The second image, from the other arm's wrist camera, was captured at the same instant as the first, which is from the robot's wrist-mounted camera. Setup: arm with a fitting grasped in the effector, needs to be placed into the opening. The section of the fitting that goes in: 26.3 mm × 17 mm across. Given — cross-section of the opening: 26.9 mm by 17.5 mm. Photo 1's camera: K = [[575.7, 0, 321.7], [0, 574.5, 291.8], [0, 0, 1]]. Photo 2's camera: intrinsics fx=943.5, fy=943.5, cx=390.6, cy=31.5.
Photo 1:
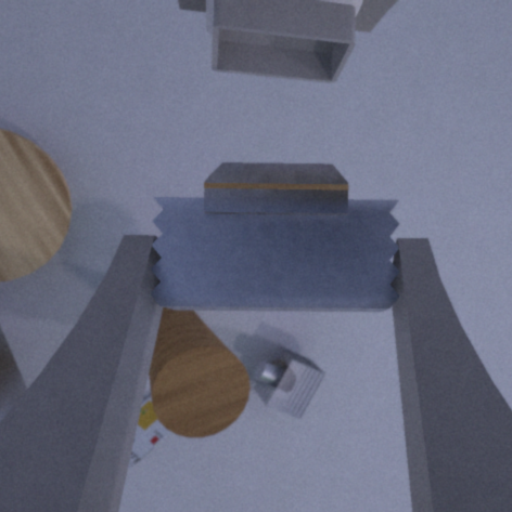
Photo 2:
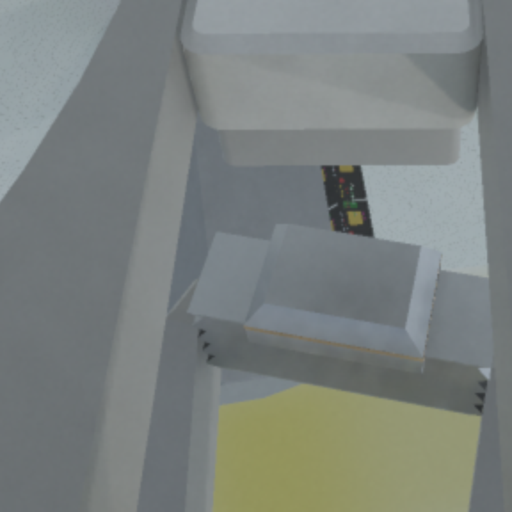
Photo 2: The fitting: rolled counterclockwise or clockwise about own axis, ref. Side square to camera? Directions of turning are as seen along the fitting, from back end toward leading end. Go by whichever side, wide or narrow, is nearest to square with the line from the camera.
counterclockwise

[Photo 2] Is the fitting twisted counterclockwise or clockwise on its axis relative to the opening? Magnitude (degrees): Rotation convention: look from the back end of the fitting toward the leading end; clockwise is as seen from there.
counterclockwise, 11°

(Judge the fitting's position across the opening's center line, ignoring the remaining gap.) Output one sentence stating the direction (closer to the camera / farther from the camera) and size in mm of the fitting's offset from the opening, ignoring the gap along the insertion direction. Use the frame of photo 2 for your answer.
The fitting is 9 mm closer to the camera.
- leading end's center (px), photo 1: (279, 173)
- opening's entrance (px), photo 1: (280, 57)
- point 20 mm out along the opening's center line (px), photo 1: (278, 145)
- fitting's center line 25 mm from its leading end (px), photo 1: (277, 298)
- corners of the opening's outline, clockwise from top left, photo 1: (219, 28), (349, 43), (331, 80), (216, 69)
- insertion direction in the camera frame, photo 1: [0.01, -1.00, 0.09]
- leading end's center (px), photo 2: (344, 273)
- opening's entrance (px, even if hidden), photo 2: (344, 101)
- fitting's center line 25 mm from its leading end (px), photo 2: (351, 347)
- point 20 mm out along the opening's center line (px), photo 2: (350, 187)
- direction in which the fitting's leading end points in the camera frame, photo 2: [-0.01, -0.68, -0.73]
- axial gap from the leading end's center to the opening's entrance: 29 mm
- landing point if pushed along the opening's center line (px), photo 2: (333, 159)
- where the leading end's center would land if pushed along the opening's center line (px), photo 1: (281, 34)
